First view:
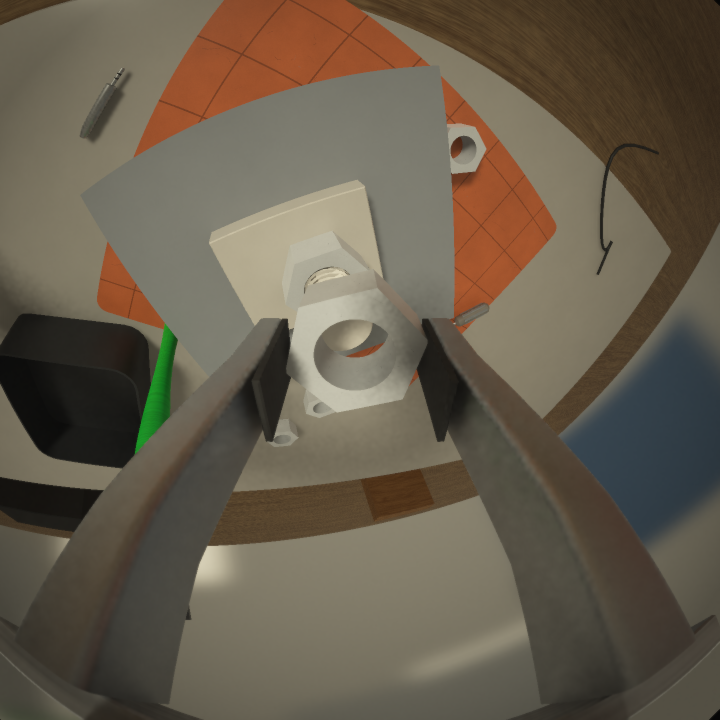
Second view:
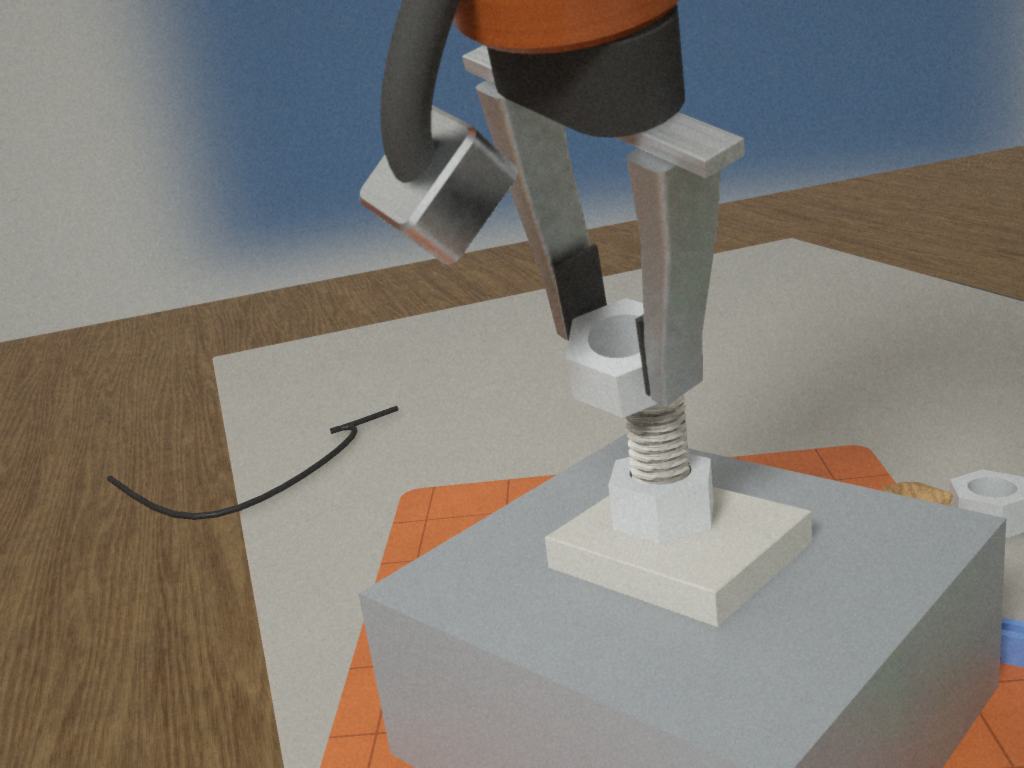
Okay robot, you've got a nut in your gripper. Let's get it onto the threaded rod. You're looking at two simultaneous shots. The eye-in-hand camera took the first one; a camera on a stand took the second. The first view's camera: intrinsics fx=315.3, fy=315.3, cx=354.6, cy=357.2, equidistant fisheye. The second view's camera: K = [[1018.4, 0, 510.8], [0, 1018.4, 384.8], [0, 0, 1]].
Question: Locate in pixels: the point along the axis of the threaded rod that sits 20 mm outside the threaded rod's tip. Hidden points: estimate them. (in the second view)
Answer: [650, 348]
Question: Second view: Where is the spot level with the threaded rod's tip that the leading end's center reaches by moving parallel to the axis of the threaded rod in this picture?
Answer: [630, 406]
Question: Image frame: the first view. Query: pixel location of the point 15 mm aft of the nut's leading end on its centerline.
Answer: [354, 348]
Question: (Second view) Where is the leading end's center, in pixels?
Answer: [627, 377]
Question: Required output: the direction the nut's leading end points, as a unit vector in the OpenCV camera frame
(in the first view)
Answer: [0.00, -0.51, 0.86]
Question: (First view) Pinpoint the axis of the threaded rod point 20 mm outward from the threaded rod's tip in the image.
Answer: [359, 367]
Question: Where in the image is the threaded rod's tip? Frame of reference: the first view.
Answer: [345, 331]
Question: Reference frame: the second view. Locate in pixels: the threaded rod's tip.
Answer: [654, 397]
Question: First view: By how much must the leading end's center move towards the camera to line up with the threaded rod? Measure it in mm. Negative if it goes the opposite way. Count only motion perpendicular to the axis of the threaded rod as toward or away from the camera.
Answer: -11
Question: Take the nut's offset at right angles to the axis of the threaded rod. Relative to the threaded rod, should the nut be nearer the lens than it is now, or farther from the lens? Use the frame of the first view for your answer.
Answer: Farther
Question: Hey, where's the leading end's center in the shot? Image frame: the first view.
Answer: [354, 327]
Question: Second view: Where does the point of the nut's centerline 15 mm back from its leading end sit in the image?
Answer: [622, 347]
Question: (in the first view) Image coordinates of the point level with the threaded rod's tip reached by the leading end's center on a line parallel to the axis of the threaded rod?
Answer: [346, 308]
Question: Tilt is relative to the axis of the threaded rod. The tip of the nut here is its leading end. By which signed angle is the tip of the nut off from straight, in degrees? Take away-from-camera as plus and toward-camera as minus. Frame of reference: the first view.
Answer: +20°
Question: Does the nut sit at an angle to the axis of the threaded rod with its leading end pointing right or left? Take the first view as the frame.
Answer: right
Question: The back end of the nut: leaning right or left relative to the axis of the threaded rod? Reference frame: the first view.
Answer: left
